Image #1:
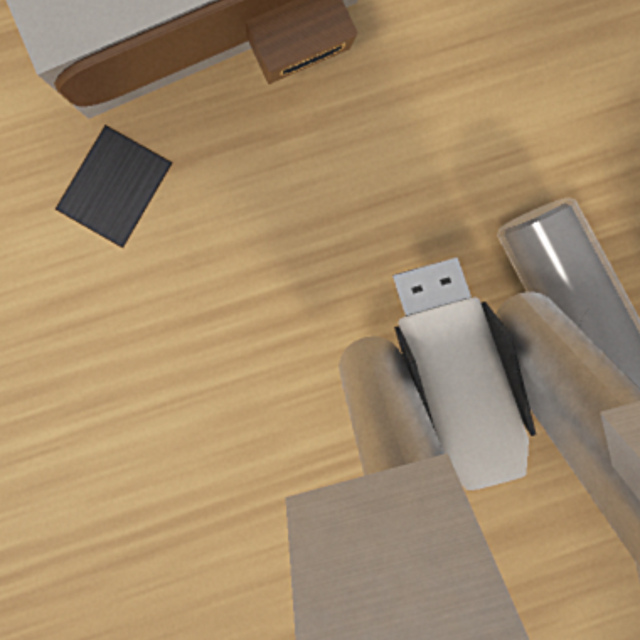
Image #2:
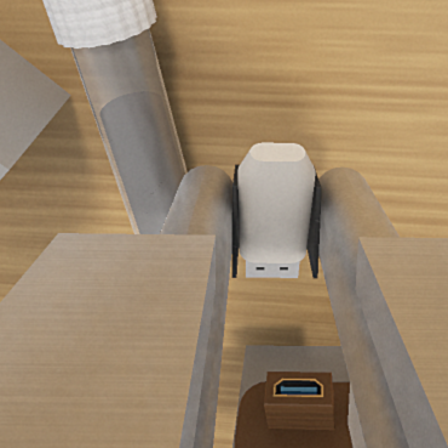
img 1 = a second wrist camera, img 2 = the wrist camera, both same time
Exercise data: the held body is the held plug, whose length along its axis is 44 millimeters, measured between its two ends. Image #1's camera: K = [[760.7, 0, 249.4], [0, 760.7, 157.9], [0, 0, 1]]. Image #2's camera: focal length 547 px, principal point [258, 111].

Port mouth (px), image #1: [312, 60]
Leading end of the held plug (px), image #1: [423, 266]
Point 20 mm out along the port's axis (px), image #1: [350, 141]
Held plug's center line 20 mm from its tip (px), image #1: [455, 360]
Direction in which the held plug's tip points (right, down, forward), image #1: [-0.26, -0.92, 0.28]
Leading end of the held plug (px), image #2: [271, 270]
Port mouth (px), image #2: [298, 387]
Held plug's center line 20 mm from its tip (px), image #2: [274, 223]
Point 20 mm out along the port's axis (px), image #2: [292, 345]
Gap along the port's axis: 51.0 mm
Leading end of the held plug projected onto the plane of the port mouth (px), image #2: [289, 388]
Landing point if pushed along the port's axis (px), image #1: [324, 55]
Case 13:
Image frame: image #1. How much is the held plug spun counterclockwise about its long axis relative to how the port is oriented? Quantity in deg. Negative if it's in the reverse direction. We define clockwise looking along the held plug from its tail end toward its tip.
5
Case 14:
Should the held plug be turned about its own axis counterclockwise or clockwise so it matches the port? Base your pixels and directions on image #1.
Clockwise
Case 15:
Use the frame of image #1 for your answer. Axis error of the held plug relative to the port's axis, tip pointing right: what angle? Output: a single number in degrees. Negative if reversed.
7
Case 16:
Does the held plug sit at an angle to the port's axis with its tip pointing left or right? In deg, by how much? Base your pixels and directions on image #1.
7° right
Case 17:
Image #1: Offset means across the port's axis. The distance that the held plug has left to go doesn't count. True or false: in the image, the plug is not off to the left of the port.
True
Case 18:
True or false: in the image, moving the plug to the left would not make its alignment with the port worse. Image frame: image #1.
True
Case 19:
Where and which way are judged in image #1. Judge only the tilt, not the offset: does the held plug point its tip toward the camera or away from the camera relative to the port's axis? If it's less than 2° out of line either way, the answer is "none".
Away
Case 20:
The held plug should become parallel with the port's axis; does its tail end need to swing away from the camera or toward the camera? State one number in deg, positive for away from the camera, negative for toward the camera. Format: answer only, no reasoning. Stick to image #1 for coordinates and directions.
11
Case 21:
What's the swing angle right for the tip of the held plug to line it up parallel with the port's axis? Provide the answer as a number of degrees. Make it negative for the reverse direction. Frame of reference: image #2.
7
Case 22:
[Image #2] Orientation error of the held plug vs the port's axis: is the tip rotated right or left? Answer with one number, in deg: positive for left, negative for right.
7
